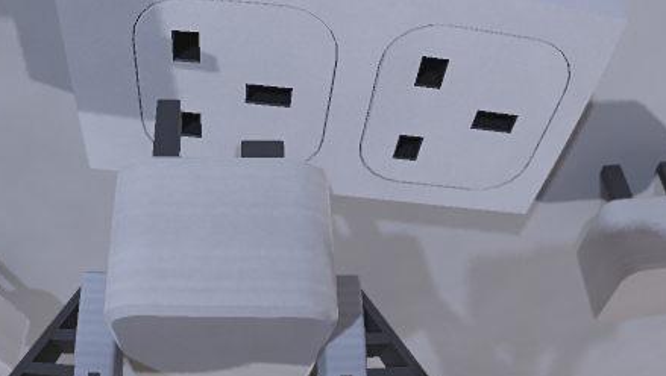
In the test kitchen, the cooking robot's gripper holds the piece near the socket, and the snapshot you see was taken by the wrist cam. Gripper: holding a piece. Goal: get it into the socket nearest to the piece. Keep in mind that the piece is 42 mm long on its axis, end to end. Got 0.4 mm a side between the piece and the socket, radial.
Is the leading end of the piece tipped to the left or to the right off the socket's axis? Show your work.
Leading end at (223, 144)
30 mm back along its center line: (221, 291)
If it were straight, that would be at (198, 278)
The difference has a component of 24.8 px to the right
At about 6.05 px/mm, that's 24.8 / 6.05 = 4.1 mm
Its back end leans asin(4.1 / 30) = 8° that way, so its leading end points to the left
So: Left
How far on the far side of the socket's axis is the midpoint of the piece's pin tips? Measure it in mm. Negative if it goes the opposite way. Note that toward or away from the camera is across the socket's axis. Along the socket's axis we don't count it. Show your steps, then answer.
Leading end at (223, 144), socket at (232, 92)
Gap along the axis ≈ 14.9 mm
Pushed straight in, it lands at (232, 92)
Its miss has a component of 0.0 px nearer to the camera
Scale that way ≈ 3.52 px/mm
Offset = 0.0 / 3.52 = 0.0 mm
So: 0.0
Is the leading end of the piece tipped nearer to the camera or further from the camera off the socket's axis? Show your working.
Leading end at (223, 144)
30 mm back along its center line: (221, 291)
If it were straight, that would be at (198, 278)
The difference has a component of 11.7 px further from the camera
At about 2.97 px/mm, that's 11.7 / 2.97 = 3.9 mm
Its back end leans asin(3.9 / 30) = 7° that way, so its leading end points nearer to the camera
So: Nearer
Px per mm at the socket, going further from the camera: 3.5
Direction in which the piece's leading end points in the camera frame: [0.01, -0.84, 0.54]
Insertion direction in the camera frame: [0.13, -0.75, 0.65]
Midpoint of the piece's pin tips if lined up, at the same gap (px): (223, 144)
